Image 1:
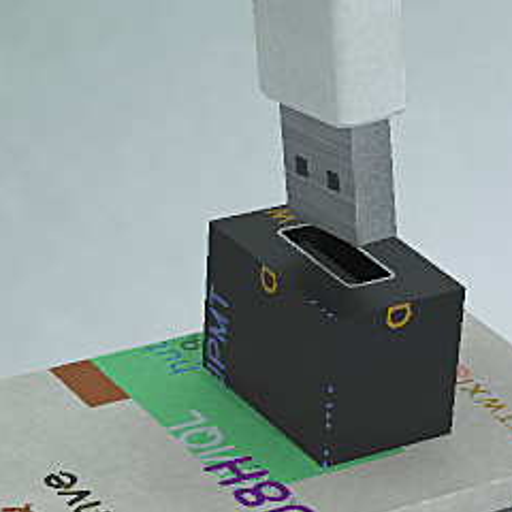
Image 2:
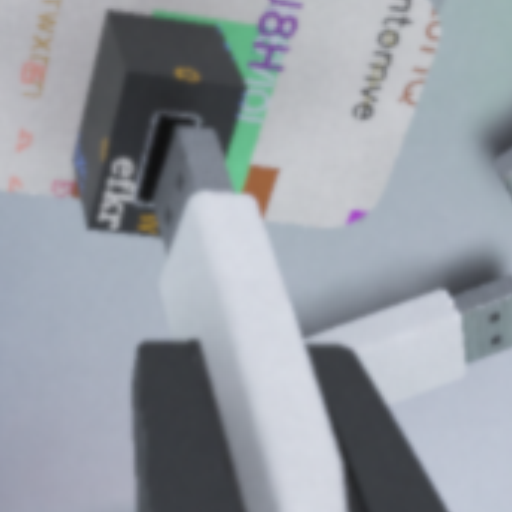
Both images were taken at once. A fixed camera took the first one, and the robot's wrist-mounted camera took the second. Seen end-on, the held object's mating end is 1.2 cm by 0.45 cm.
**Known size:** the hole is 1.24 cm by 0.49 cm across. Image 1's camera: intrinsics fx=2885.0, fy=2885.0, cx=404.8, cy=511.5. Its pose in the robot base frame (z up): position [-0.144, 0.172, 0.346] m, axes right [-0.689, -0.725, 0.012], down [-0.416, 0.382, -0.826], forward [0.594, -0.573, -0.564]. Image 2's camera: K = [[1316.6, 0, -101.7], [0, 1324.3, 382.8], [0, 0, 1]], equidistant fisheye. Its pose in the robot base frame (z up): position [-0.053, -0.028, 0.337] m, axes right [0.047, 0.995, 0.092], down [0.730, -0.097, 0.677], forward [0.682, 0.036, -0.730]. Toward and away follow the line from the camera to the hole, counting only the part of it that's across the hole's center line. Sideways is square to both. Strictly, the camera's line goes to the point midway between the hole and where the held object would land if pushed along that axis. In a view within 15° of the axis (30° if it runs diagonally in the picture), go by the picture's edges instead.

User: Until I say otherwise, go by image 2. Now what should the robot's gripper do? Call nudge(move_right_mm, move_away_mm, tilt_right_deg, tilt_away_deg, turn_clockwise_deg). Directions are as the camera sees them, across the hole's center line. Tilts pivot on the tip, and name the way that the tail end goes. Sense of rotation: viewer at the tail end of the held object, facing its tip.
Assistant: nudge(-1.7, 1.2, 1, -9, 1)
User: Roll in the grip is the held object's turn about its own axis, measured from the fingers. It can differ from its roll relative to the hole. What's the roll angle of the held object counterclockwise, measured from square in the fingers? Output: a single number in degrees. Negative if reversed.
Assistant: -6
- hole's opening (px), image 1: (335, 253)
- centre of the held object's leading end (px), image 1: (342, 225)
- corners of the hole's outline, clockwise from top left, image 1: (278, 232), (322, 222), (393, 276), (349, 286)
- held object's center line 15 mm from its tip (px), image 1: (330, 71)
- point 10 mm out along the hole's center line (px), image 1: (342, 157)
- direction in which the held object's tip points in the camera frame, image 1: [0.06, 0.89, 0.45]
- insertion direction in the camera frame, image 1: [-0.08, 0.85, 0.52]
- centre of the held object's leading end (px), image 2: (182, 166)
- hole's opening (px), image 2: (165, 160)
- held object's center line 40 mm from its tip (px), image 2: (265, 451)
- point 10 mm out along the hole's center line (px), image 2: (181, 209)
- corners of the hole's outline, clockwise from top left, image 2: (157, 112), (198, 118), (173, 206), (134, 201)
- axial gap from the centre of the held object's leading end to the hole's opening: 4.0 mm
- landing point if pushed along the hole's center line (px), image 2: (176, 147)
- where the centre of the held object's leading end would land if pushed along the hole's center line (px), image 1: (339, 263)
